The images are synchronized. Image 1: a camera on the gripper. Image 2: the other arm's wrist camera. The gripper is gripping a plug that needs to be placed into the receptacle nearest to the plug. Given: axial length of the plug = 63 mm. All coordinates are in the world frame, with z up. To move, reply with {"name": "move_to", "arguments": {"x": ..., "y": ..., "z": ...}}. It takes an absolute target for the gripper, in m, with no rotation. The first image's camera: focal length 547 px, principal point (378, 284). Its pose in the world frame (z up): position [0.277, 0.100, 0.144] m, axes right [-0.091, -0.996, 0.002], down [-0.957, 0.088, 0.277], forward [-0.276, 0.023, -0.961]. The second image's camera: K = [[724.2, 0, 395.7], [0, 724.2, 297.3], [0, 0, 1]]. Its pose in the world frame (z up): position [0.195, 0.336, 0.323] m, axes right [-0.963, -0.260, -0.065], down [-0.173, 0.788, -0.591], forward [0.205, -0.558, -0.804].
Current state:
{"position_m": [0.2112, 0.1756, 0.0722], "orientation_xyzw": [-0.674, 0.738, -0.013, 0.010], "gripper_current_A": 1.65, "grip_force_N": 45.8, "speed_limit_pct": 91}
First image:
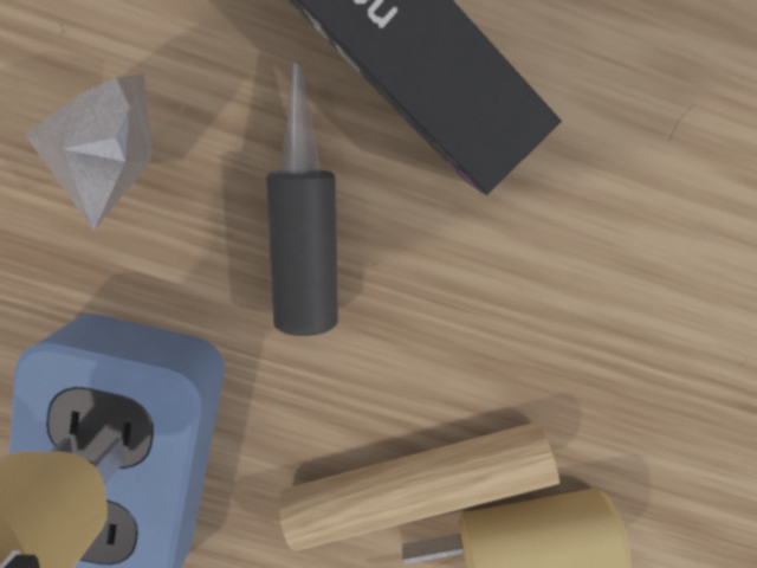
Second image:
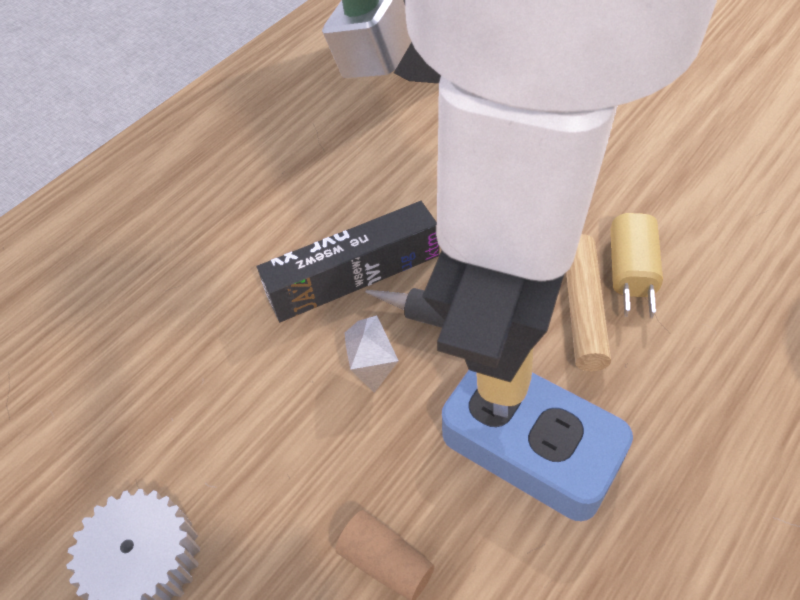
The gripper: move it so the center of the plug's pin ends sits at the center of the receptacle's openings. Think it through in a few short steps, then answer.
Now at [0.2112, 0.1756, 0.0722]
Move by [0.0043, -0.0012, -0.0020]
x: 0.2112 + 0.0043 = 0.2155
y: 0.1756 - 0.0012 = 0.1744
z: 0.0722 - 0.0020 = 0.0702
So: {"name": "move_to", "arguments": {"x": 0.2155, "y": 0.1744, "z": 0.0702}}
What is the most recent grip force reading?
45.8 N
